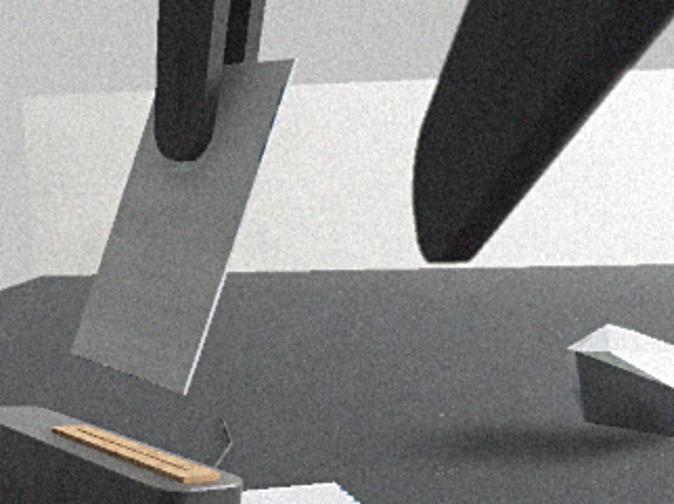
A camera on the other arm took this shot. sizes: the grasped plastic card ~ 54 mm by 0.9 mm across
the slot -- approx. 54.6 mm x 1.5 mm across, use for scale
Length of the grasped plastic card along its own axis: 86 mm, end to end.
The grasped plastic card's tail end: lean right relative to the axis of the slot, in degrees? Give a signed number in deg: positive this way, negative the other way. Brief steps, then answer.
Tip at (123, 372)
50 mm back along its center line: (181, 195)
If it were straight, that would be at (136, 182)
The difference has a component of 46.2 px right
At about 3.79 px/mm, that's 46.2 / 3.79 = 12.2 mm
Its tail end leans asin(12.2 / 50) = 14° that way, so its tip points left
Answer: 14
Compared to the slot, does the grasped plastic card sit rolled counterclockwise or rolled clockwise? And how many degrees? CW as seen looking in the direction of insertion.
2 deg counterclockwise
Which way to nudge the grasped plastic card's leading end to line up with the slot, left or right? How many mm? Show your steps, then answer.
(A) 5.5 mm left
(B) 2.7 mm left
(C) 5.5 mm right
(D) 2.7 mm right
Tip at (123, 372), slot at (127, 447)
Gap along the axis ≈ 20.6 mm
Pushed straight in, it lands at (118, 446)
Its miss has a component of 9.7 px left
Scale that way ≈ 3.65 px/mm
Offset = 9.7 / 3.65 = 2.7 mm
Answer: D
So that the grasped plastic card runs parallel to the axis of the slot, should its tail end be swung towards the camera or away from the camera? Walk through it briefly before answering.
If it were straight, the grasped plastic card would be seen about 83° from end-on
It's seen about 89° from end-on
Its tail end leans 89 - 83 = 6° away from the camera, so its tip points towards the camera
Answer: towards
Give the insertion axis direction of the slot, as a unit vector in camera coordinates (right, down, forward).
[-0.08, 0.98, 0.17]
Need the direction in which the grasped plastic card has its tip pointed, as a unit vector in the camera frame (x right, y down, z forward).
[-0.32, 0.95, 0.05]
